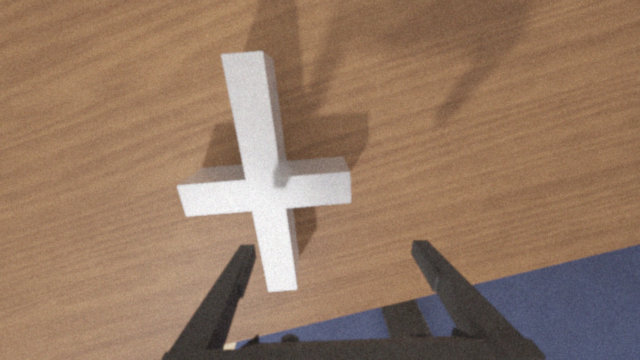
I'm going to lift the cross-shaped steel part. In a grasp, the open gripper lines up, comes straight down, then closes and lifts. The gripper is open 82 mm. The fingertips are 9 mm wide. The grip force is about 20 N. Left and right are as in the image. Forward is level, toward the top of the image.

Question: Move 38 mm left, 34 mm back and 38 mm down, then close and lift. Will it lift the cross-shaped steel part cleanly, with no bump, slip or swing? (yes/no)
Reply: no
